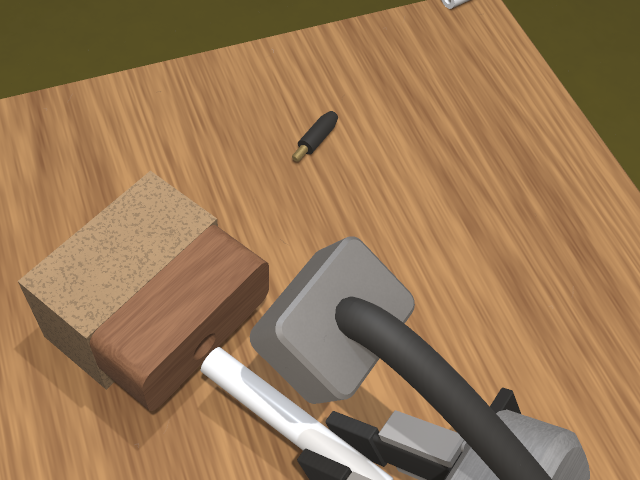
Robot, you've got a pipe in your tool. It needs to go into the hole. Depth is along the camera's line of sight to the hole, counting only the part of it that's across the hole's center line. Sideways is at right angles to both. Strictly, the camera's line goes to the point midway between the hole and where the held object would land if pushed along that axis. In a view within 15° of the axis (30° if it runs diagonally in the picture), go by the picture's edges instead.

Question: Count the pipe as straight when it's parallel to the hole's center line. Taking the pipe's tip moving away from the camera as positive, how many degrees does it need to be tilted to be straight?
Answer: 1.9°
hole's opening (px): (204, 346)
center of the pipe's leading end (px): (210, 359)
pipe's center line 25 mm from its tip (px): (251, 390)
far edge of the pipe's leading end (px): (214, 362)
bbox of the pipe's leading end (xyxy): [200, 347, 220, 372]
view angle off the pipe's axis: 72.1 degrees
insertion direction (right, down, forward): [-0.78, -0.54, 0.33]
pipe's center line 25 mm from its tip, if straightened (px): (250, 390)
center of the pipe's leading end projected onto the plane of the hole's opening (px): (200, 351)
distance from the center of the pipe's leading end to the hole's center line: 0.3 cm
